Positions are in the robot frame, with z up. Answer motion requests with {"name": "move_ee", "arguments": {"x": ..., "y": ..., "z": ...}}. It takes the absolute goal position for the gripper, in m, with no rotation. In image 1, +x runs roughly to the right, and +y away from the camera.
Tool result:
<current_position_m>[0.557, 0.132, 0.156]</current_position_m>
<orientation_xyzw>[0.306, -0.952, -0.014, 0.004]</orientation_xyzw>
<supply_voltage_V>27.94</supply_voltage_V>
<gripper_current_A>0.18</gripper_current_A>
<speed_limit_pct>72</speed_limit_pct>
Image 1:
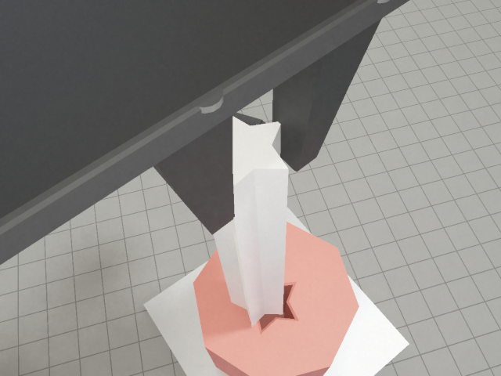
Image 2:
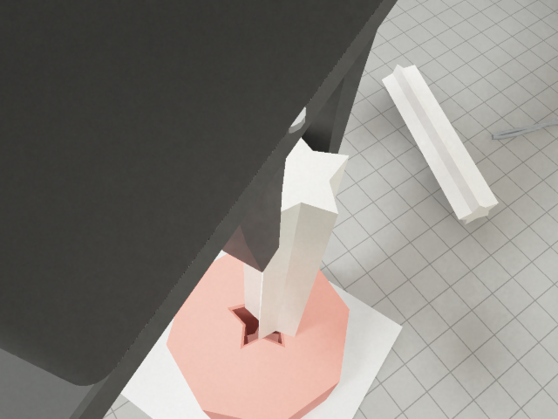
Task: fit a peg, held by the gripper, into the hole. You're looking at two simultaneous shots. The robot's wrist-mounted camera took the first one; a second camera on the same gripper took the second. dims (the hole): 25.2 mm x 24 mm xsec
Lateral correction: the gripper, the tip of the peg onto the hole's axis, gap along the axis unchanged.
{"name": "move_ee", "arguments": {"x": 0.562, "y": 0.131, "z": 0.156}}

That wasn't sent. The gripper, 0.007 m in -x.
{"name": "move_ee", "arguments": {"x": 0.550, "y": 0.132, "z": 0.156}}
